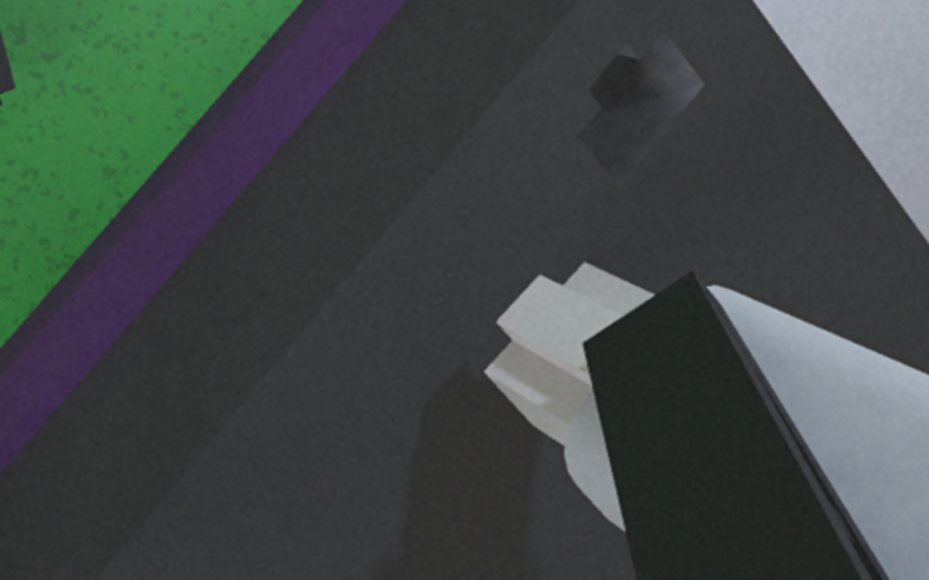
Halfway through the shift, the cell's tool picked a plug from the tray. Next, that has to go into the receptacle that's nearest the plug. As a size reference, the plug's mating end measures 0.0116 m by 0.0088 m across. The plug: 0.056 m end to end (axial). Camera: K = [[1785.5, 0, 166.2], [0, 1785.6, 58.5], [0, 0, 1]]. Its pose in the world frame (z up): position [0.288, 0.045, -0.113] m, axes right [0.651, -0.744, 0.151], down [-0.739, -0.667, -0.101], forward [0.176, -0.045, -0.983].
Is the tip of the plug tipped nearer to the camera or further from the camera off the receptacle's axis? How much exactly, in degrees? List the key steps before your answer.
If it were straight, the plug would be seen about 43° from end-on
It's seen about 36° from end-on
Its tail end leans 43 - 36 = 7° nearer to the camera, so its tip points further from the camera
Answer: Further, 7 degrees

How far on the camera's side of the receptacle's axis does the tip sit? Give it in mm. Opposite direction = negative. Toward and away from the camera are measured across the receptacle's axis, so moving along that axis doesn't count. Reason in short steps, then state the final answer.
Tip at (557, 343), receptacle at (642, 109)
Gap along the axis ≈ 9.8 mm
Pushed straight in, it lands at (482, 305)
Its miss has a component of 77.7 px nearer to the camera
Scale that way ≈ 9.26 px/mm
Offset = 77.7 / 9.26 = 8.4 mm
Answer: 8.4

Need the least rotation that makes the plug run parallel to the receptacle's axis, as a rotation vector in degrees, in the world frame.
[6, 3, 1]

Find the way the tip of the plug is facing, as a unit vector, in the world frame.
[0.06, 0.30, -0.95]

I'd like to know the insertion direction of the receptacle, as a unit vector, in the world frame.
[0.00, 0.40, -0.92]

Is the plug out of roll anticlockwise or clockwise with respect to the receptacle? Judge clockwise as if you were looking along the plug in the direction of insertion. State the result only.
Clockwise

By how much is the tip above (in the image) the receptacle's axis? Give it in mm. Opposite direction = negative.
-20.1

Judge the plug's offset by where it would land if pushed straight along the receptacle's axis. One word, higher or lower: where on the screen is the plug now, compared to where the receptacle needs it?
lower

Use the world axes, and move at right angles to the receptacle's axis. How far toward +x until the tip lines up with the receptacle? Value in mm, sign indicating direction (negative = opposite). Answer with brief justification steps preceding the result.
Move toward the bottom of the picture ≈ -20.1 mm, along [-0.92, -0.35, -0.15]
Move further from the camera ≈ 8.4 mm, along [0.38, -0.85, -0.37]
x: -20.1 × -0.92 + 8.4 × 0.38 = 21.7 mm
Answer: 21.7
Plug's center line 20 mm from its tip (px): (714, 430)
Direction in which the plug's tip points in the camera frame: [-0.33, -0.15, 0.93]
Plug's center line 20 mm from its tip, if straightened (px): (741, 435)
